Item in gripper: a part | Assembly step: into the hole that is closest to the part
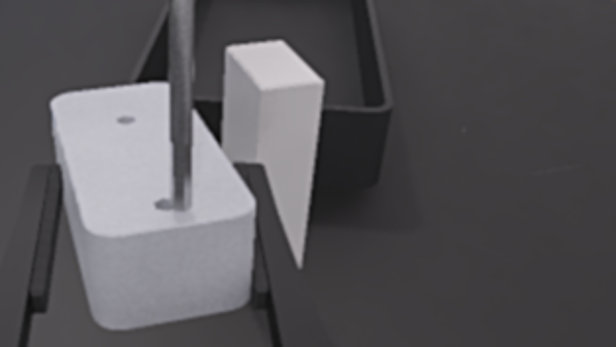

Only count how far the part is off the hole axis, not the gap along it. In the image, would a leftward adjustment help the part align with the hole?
Yes

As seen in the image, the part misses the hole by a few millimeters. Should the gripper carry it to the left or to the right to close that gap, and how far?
To the left, 2.1 mm

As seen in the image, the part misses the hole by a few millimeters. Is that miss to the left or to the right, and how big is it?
To the right, 2.1 mm

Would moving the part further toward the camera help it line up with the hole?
No

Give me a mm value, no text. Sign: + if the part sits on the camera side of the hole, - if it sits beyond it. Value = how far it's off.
1.5

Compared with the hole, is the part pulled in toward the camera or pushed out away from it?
Pulled in
